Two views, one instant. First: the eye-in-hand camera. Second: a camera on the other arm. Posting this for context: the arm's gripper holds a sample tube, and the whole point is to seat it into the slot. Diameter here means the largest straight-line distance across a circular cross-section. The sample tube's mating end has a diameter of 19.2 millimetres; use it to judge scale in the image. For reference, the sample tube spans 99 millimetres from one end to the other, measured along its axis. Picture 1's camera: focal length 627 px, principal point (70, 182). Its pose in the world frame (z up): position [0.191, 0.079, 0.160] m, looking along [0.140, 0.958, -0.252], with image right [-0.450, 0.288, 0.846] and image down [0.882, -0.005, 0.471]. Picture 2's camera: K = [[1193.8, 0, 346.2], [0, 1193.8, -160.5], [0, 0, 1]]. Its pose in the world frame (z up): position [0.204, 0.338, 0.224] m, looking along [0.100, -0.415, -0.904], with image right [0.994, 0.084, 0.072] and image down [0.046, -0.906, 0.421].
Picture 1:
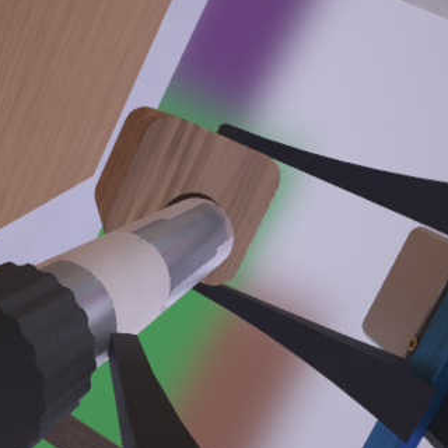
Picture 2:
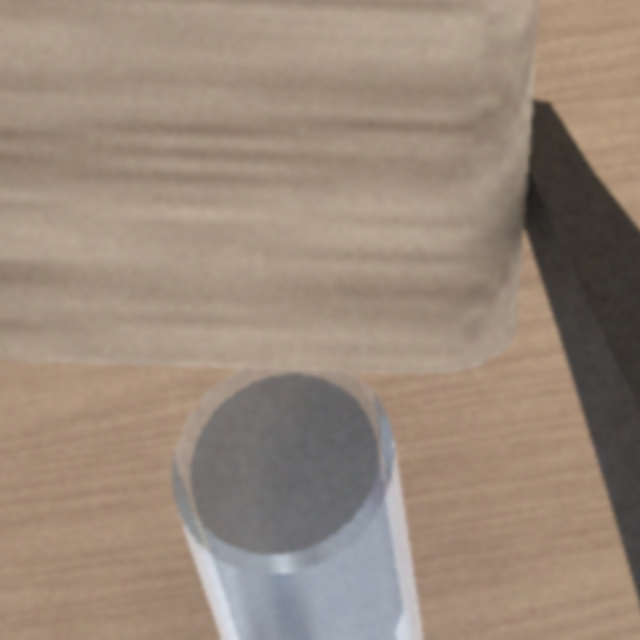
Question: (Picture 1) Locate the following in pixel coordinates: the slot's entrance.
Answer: (192, 225)

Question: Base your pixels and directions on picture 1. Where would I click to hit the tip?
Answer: (198, 233)

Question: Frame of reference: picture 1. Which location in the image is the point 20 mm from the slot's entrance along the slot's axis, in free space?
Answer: (207, 243)

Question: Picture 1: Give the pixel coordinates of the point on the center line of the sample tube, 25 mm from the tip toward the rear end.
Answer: (166, 253)

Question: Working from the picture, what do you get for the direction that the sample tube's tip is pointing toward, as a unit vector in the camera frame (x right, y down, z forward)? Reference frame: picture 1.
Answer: [0.48, -0.12, 0.87]

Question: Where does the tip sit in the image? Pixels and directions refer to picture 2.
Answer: (281, 449)

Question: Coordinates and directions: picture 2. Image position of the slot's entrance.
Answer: (307, 253)

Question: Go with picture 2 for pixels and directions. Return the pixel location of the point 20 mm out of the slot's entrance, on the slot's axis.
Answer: (295, 485)

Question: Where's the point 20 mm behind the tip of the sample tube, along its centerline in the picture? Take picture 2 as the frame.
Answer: (309, 566)

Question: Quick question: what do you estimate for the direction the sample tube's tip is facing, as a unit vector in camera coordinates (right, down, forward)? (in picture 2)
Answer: [-0.10, -0.83, -0.54]

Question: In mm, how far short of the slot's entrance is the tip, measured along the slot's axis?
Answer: 18.7 mm

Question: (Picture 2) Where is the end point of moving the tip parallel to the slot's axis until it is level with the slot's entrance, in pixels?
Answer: (292, 237)

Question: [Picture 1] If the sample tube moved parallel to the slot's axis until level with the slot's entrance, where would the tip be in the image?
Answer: (184, 217)

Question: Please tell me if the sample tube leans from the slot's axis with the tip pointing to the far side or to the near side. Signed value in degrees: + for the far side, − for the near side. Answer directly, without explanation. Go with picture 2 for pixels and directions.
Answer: -28

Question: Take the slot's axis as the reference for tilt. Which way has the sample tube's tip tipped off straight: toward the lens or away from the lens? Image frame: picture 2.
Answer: Toward the lens, by 28°.

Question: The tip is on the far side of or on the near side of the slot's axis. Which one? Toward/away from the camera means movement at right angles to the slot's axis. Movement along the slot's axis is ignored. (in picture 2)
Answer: far side

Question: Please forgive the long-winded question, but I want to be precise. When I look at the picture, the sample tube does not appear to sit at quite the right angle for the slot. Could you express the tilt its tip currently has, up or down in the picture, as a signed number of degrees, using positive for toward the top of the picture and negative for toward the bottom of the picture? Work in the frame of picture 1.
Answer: -2°

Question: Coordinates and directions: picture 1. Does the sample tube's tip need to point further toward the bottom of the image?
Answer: No
